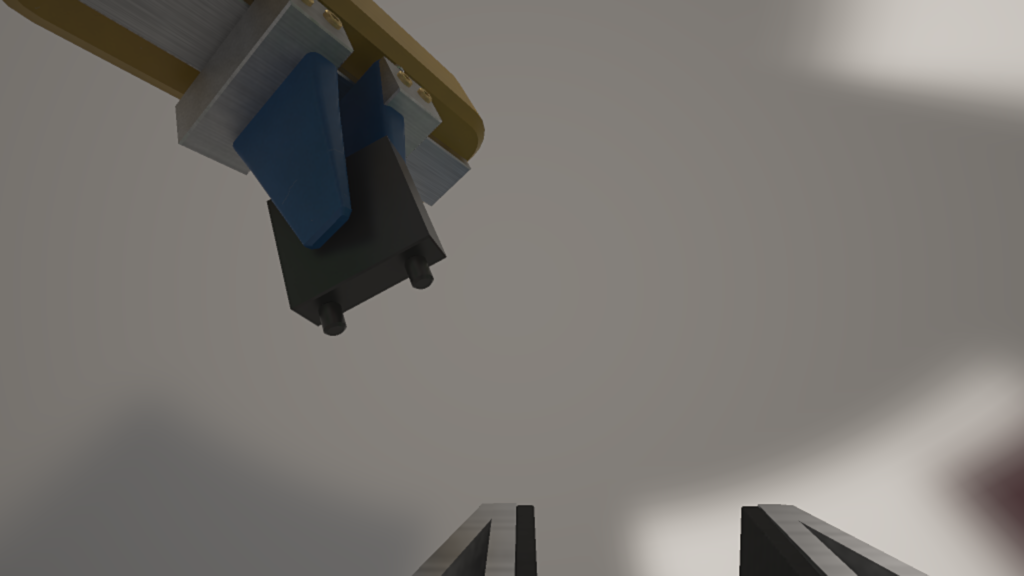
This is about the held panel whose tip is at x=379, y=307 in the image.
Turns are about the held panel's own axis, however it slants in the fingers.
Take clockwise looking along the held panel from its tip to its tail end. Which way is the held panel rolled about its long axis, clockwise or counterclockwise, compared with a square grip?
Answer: clockwise
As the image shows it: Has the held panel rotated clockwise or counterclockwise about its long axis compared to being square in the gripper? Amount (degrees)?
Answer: 20° clockwise
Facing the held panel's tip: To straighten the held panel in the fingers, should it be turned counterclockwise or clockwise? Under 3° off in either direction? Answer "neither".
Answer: counterclockwise
